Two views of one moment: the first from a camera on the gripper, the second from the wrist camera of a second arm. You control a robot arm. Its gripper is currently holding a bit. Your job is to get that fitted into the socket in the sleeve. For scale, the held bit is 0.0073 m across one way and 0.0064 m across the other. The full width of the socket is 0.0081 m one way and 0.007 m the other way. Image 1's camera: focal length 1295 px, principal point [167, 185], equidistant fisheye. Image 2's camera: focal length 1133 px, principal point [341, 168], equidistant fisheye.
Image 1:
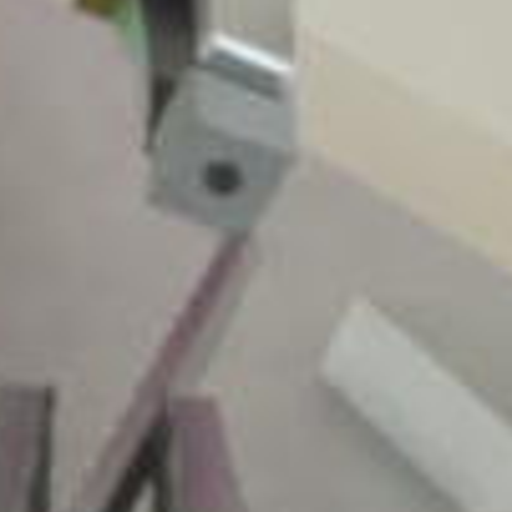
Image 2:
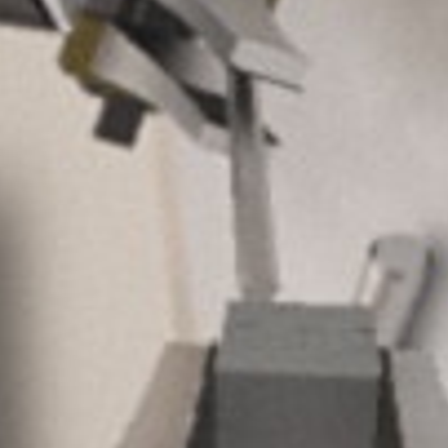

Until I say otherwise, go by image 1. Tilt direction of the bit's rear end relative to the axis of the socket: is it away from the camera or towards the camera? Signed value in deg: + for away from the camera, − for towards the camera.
-13.4
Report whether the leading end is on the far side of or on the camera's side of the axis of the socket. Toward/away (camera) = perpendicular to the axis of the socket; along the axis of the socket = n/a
camera's side
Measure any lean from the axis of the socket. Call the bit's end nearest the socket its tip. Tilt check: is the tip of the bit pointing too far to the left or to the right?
right
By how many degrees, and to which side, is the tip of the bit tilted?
12.6° to the right
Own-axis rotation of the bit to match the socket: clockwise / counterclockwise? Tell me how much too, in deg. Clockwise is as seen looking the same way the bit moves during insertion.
counterclockwise, 2.5°
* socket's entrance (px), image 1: [222, 181]
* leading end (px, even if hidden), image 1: [241, 249]
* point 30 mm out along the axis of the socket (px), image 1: [221, 290]
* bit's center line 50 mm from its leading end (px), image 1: [151, 413]
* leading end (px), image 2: [259, 291]
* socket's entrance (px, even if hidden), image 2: [298, 363]
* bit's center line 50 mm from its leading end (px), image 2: [246, 138]
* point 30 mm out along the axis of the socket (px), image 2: [300, 288]
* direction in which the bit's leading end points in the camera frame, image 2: [0.11, 0.53, -0.84]
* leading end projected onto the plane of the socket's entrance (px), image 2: [250, 360]
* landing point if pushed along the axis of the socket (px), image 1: [239, 151]
